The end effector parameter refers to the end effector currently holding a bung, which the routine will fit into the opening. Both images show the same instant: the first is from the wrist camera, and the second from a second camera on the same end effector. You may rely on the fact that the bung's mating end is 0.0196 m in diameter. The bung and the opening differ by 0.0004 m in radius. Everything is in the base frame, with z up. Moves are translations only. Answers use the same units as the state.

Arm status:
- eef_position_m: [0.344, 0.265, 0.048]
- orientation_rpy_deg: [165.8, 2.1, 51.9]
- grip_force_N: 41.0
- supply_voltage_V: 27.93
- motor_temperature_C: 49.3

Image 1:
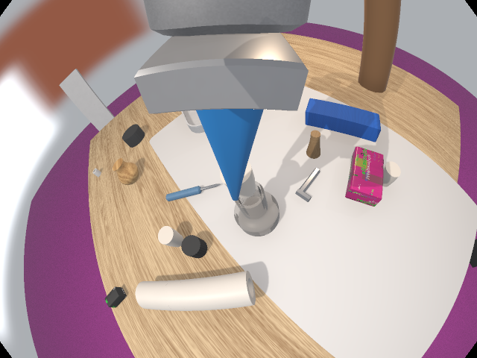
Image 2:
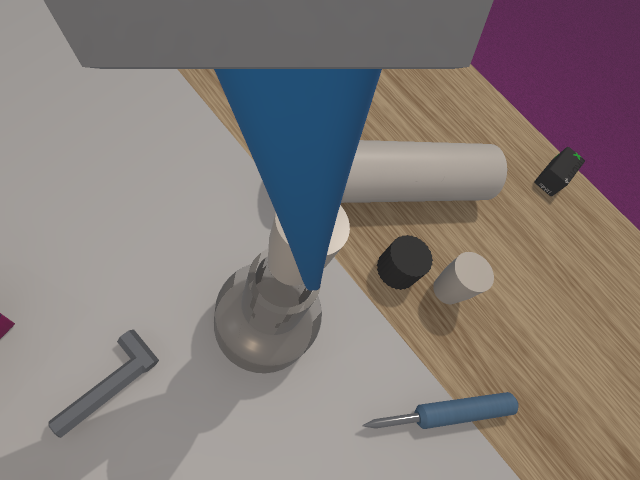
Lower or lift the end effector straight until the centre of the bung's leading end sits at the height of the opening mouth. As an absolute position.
[0.344, 0.265, 0.037]
